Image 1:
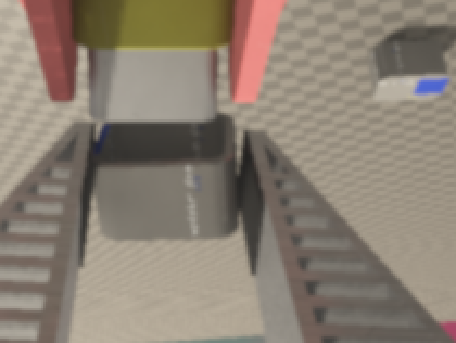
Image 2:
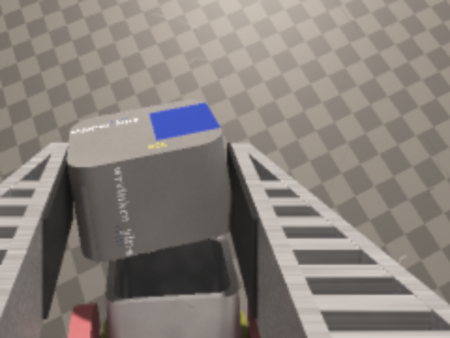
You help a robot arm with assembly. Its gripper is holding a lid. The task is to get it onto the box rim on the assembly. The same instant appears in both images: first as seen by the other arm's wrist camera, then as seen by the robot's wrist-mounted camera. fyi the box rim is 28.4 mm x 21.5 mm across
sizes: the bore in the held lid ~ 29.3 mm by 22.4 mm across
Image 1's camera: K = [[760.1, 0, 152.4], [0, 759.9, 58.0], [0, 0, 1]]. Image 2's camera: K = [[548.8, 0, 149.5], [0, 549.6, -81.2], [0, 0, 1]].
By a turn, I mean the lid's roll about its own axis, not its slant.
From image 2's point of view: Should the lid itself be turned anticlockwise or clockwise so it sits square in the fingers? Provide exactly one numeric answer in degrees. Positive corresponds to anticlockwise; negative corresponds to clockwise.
-6

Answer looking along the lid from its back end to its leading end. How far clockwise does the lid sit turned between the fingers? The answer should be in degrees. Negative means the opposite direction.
-6
